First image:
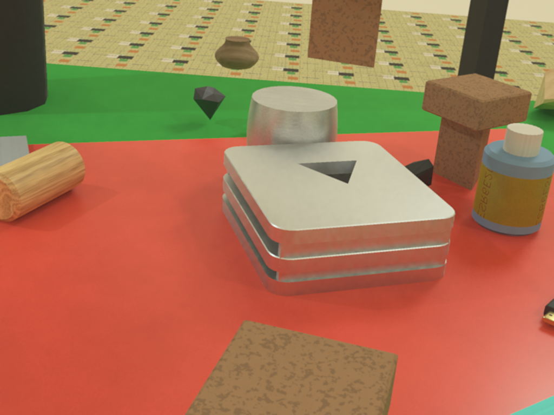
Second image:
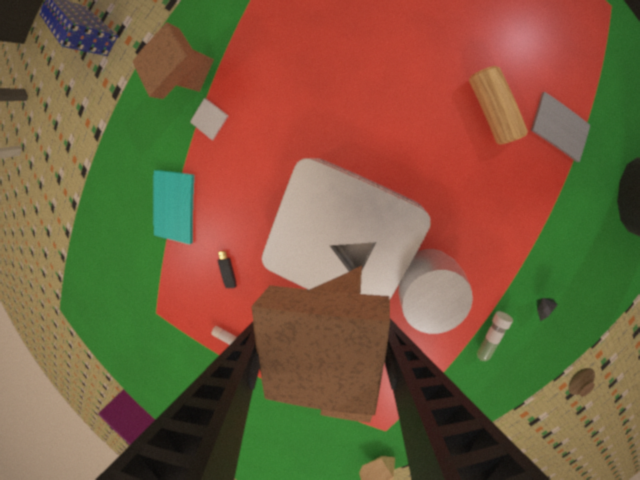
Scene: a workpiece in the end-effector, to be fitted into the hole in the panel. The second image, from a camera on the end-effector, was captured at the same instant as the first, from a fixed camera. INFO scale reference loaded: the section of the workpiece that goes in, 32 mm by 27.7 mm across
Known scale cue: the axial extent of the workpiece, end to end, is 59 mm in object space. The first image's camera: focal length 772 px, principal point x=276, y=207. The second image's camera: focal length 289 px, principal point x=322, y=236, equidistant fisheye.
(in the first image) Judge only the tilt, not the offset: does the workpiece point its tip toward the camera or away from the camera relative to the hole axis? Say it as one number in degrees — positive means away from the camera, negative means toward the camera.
0
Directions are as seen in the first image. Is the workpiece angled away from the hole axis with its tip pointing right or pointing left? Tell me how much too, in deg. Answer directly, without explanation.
0 deg
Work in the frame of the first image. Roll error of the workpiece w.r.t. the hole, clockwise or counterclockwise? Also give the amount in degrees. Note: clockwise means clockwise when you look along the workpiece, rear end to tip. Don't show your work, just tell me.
counterclockwise, 22 deg
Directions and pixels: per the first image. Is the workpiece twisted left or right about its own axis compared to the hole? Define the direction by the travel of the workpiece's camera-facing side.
right
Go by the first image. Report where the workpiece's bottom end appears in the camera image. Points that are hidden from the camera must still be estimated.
x=345, y=58
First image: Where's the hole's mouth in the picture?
x=333, y=168
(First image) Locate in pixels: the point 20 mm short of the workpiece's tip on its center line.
x=350, y=15
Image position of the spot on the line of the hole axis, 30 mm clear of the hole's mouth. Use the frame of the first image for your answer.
x=339, y=111
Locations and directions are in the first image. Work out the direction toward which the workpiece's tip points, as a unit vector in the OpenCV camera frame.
[-0.07, 0.90, 0.42]
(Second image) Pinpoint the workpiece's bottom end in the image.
x=342, y=293
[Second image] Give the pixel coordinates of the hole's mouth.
x=353, y=256
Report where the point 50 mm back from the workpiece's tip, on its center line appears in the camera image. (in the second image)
x=322, y=354
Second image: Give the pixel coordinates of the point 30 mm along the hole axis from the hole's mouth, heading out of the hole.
x=348, y=273
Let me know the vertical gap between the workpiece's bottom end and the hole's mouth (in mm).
56.4 mm
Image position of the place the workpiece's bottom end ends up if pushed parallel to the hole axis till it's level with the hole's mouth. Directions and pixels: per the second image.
x=353, y=256
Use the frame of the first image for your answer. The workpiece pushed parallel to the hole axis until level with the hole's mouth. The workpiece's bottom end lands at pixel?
x=333, y=168
